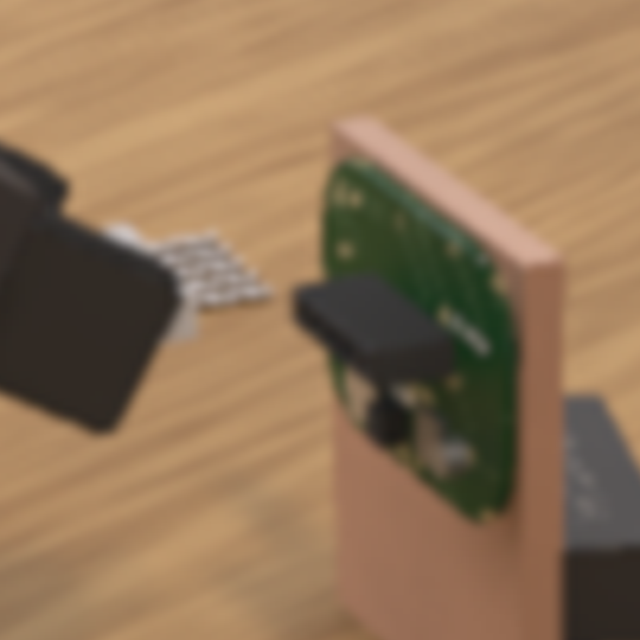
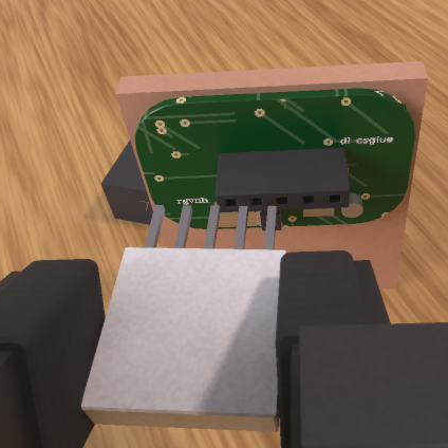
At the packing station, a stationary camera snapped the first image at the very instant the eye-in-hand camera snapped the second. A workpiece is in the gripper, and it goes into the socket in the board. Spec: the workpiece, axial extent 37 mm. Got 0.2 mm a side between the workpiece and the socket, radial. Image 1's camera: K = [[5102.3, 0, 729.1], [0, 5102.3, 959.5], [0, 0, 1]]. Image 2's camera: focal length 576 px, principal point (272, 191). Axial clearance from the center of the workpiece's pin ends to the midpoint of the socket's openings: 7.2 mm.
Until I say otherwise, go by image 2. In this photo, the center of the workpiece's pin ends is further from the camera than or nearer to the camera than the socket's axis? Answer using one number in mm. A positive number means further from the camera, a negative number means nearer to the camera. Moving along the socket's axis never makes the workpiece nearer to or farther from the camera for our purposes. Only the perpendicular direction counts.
-5
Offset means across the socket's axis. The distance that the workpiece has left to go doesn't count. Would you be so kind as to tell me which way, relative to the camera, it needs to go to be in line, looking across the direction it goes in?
Away from the camera
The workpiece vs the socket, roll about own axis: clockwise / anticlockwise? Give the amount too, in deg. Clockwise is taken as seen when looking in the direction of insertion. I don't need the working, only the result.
clockwise, 0.3 degrees
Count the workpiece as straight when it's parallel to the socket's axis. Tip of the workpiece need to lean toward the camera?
No
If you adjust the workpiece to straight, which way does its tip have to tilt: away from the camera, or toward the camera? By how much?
Away from the camera, 3.1 degrees
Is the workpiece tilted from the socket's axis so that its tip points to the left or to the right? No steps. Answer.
right
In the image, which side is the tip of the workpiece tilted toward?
Right
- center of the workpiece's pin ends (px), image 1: (242, 267)
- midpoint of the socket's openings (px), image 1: (330, 337)
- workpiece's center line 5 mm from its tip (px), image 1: (206, 273)
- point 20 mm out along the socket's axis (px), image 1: (186, 360)
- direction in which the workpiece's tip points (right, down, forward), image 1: [0.91, -0.21, 0.35]
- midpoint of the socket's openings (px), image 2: (282, 201)
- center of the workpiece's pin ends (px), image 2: (215, 208)
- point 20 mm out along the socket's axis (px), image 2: (283, 287)
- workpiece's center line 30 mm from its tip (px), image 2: (189, 368)
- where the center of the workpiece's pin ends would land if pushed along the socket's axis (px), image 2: (218, 179)
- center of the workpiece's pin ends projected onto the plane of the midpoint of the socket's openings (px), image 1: (294, 259)
